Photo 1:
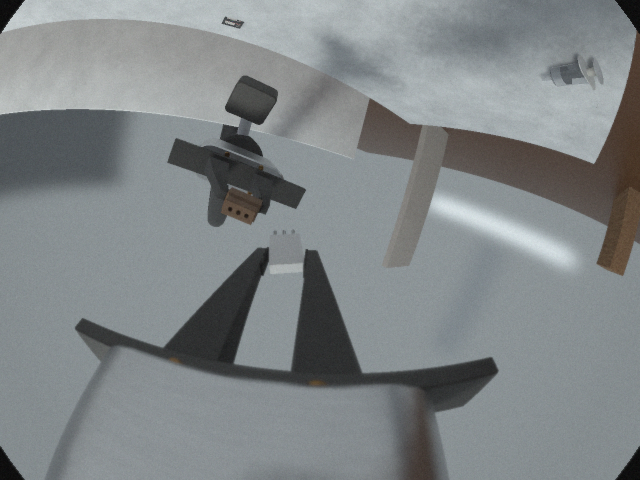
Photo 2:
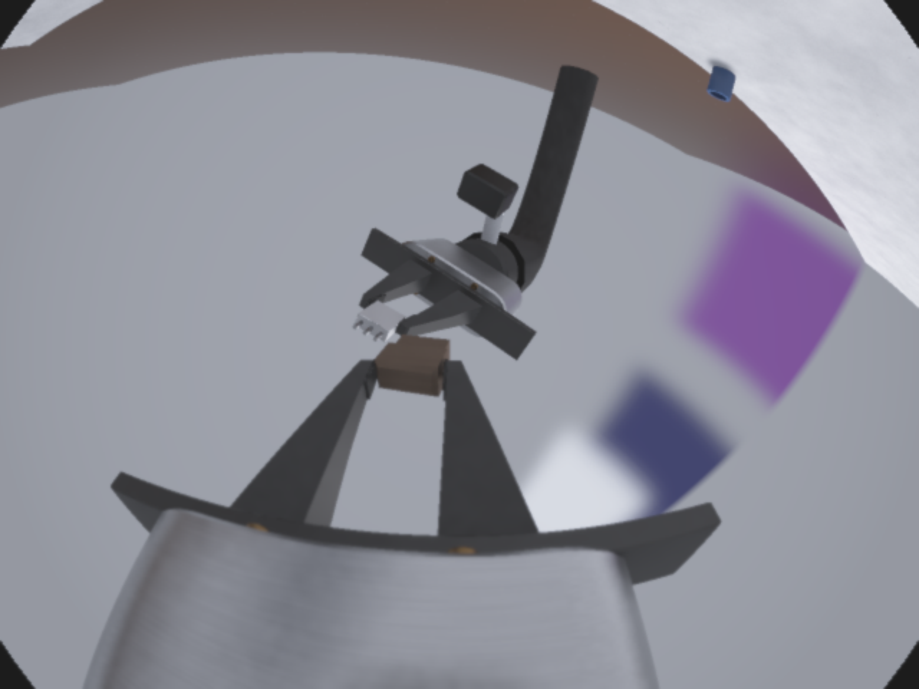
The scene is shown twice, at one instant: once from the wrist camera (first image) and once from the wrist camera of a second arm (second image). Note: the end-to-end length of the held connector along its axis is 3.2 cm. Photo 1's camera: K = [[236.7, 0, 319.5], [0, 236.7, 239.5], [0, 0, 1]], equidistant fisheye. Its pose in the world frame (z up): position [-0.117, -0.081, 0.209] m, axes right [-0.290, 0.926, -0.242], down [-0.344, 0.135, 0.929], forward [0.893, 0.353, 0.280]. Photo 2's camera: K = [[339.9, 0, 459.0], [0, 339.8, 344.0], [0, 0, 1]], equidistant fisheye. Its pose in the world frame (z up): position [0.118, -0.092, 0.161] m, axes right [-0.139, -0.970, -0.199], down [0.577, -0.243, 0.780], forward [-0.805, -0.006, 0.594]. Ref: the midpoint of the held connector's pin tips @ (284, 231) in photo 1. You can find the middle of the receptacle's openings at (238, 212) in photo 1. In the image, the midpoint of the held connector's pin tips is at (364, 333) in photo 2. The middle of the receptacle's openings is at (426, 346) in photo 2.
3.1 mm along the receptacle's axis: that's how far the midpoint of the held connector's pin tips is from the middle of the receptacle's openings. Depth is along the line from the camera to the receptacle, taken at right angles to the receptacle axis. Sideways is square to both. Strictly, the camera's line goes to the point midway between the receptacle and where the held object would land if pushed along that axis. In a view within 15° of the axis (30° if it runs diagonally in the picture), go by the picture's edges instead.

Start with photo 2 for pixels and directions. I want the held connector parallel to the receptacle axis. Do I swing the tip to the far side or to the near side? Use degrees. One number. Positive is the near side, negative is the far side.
-9
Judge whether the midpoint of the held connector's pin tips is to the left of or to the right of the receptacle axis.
left
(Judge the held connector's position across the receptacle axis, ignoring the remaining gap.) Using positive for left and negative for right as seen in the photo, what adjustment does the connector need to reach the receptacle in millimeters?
-22.5 mm
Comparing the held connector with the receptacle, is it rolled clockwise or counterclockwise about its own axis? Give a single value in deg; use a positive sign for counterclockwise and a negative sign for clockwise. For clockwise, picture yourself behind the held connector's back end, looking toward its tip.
27
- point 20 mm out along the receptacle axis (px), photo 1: (232, 225)
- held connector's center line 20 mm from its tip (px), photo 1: (285, 252)
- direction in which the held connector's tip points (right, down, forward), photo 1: [-0.17, -0.57, 0.81]
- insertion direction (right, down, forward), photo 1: [-0.16, -0.42, 0.89]
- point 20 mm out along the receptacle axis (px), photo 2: (440, 325)
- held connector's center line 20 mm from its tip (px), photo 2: (381, 319)
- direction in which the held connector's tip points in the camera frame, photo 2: [-0.14, 0.34, -0.93]
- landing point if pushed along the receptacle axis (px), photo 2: (361, 336)
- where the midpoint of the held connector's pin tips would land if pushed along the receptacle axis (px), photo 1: (284, 229)
